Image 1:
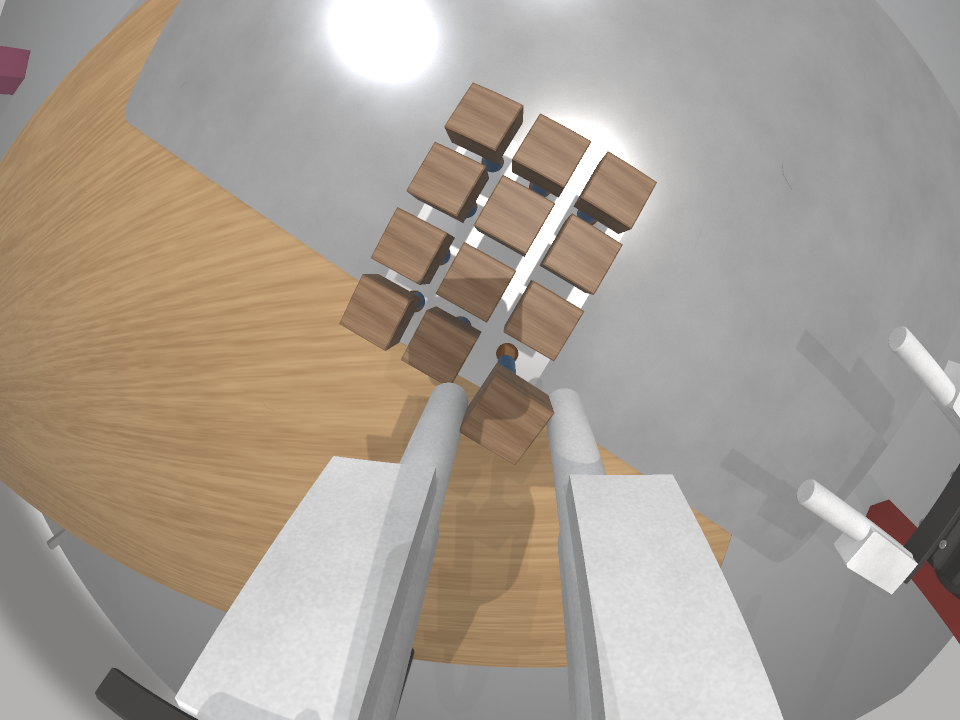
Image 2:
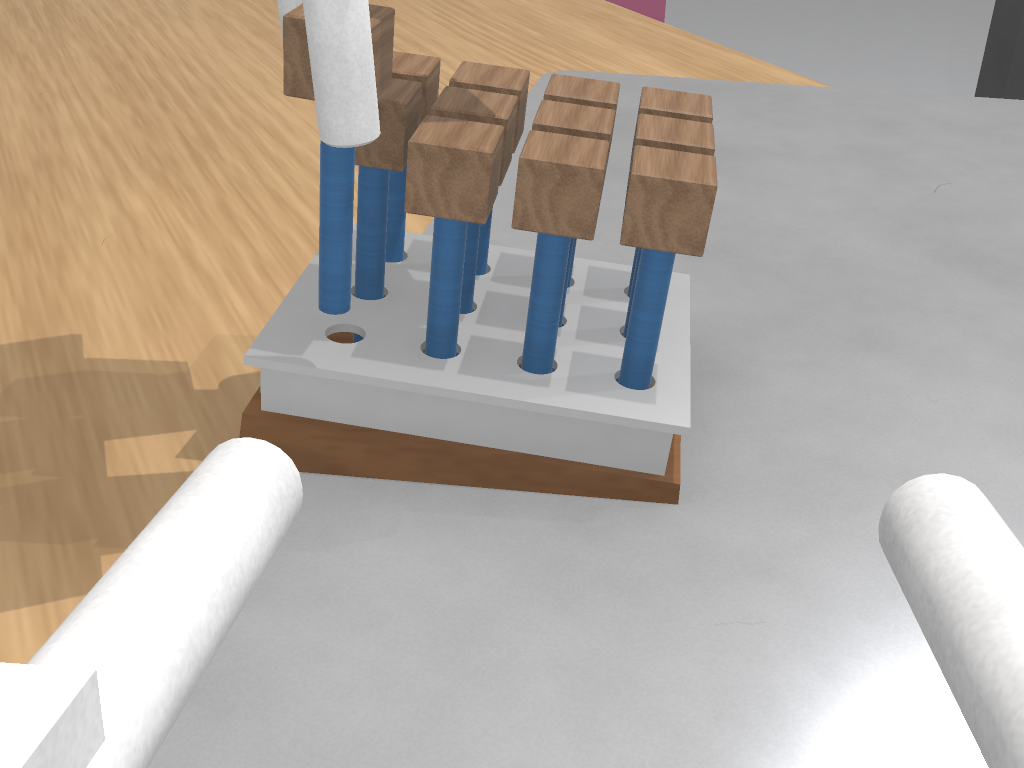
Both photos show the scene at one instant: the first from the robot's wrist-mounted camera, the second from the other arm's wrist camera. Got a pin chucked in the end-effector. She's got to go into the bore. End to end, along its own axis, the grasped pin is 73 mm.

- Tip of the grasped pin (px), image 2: [334, 306]
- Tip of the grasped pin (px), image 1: [506, 363]
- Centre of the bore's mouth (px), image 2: [345, 333]
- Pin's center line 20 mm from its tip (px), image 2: [335, 234]
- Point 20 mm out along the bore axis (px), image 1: [506, 363]
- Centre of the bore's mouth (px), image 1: [507, 353]
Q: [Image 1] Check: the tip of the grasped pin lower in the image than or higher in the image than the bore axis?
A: Lower
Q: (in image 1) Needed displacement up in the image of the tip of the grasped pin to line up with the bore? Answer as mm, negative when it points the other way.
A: 3
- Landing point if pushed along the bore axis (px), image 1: [506, 360]
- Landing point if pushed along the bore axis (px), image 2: [333, 333]
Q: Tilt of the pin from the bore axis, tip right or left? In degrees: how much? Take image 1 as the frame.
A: Left, 1°
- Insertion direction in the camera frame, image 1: [0.08, -0.21, 0.98]
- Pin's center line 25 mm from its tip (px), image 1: [506, 378]
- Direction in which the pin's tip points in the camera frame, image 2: [-0.10, 0.84, 0.53]
